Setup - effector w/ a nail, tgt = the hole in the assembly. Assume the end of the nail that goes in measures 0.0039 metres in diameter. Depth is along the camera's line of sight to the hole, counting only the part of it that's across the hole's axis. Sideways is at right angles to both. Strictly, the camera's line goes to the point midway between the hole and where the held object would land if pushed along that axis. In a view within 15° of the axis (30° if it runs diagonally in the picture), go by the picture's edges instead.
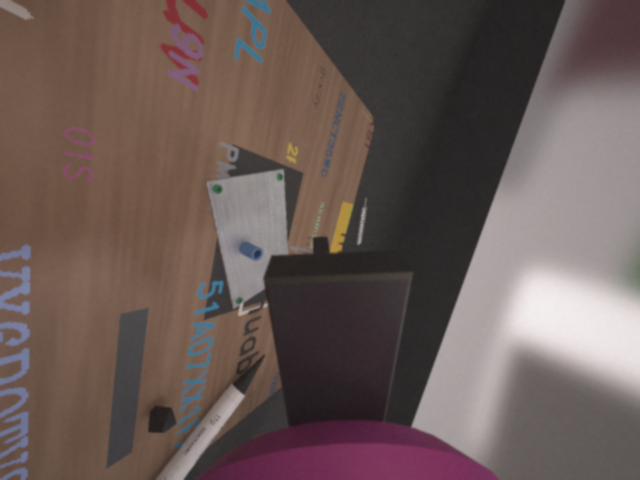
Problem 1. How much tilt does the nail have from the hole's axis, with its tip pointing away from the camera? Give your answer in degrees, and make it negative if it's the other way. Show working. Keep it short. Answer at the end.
If it were straight, the nail would be seen about 51° from end-on
It's seen about 45° from end-on
Its rear end leans 51 - 45 = 6° towards the camera, so its tip points away from the camera
Answer: 6

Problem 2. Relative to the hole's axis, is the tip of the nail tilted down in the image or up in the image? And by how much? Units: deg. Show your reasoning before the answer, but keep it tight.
Tip at (289, 247)
10 mm back along its center line: (299, 250)
If it were straight, that would be at (299, 251)
The difference has a component of 1.3 px up in the image
At about 1.47 px/mm, that's 1.3 / 1.47 = 0.9 mm
Its rear end leans asin(0.9 / 10) = 5° that way, so its tip points down in the image
Answer: 5 degrees down
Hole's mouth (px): (257, 254)
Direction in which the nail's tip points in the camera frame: [-0.77, -0.17, 0.61]
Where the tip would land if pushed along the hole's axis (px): (268, 238)
